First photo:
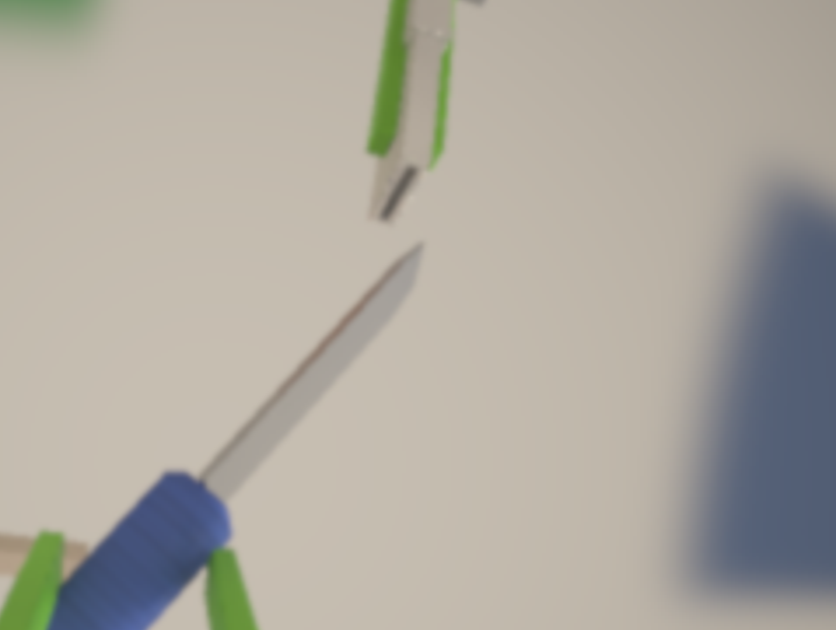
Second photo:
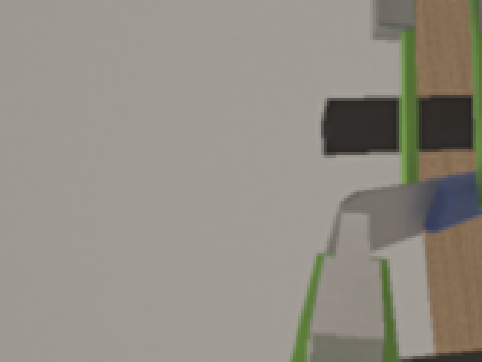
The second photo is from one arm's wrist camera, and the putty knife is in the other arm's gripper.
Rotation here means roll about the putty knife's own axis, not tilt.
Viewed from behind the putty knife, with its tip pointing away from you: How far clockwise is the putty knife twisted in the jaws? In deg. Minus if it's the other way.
-15
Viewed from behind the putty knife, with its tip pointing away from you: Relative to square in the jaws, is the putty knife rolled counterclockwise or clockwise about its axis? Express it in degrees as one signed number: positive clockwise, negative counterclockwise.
-15
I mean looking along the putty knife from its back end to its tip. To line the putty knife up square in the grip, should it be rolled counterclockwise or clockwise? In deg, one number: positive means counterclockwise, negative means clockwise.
-15
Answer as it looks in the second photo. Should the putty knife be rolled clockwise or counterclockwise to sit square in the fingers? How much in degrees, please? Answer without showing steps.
counterclockwise, 15 deg
